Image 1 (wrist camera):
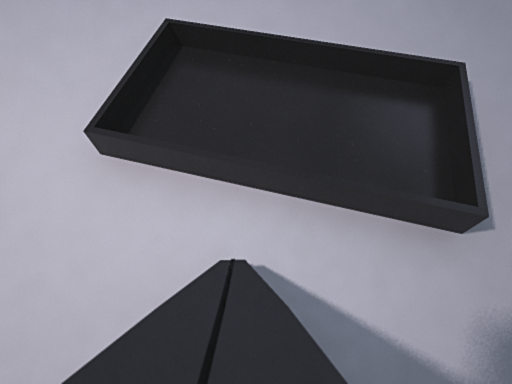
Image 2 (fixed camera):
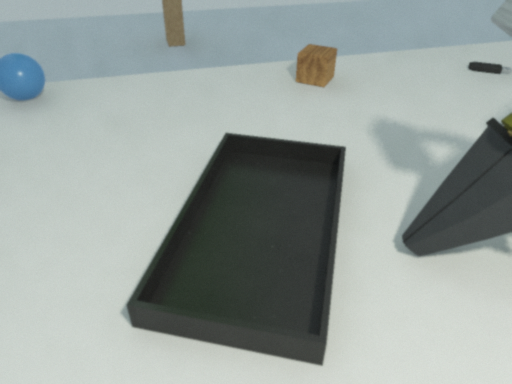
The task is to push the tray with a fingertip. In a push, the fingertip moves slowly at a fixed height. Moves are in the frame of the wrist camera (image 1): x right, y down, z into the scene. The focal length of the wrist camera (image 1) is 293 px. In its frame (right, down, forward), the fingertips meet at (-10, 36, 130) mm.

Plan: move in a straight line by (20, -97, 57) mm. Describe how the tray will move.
It slides, and turns clockwise by about 10° (seen from above).

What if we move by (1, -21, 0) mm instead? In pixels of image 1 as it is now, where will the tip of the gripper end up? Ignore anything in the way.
(235, 226)
